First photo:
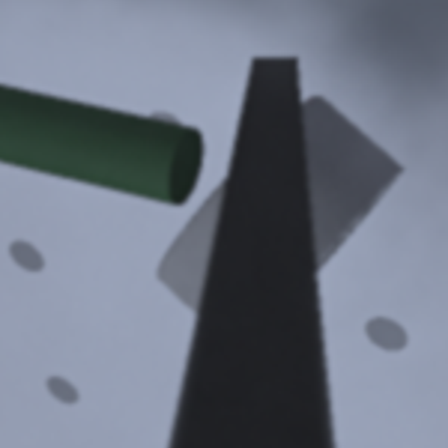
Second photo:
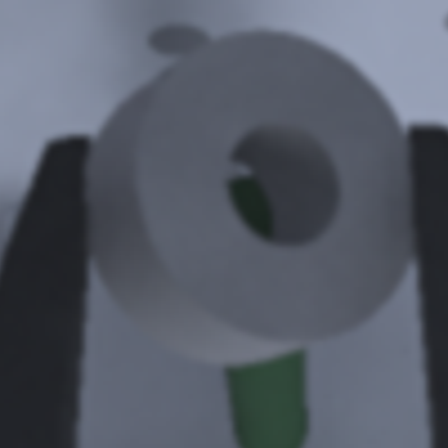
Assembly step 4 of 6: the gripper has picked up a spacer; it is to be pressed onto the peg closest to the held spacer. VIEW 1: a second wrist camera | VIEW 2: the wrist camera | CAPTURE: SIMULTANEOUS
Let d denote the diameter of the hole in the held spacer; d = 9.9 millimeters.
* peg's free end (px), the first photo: x=186, y=166
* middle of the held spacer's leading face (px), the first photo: x=239, y=185
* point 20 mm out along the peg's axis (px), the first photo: x=362, y=208
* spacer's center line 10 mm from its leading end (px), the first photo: x=312, y=251
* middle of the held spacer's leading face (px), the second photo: x=220, y=216
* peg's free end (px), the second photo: x=252, y=218
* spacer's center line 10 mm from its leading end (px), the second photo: x=275, y=189
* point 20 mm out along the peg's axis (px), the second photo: x=242, y=108
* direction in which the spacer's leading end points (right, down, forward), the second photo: [-0.45, 0.16, 0.88]
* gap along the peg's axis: 8.0 mm
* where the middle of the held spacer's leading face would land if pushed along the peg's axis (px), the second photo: x=224, y=255
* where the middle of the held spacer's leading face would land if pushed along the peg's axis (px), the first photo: x=170, y=168
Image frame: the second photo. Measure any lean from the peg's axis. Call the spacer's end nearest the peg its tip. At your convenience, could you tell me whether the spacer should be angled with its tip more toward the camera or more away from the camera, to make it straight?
Toward
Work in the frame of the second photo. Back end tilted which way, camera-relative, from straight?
Toward the camera.
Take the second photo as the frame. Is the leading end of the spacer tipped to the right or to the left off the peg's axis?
left
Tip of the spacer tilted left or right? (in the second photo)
Left
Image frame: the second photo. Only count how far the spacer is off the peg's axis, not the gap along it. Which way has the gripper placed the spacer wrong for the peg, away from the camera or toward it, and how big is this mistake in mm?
Toward the camera, 3.3 mm.
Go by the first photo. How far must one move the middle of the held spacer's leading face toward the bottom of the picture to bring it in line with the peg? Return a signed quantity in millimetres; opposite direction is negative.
-0.6
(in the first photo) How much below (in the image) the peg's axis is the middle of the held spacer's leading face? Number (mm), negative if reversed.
0.6
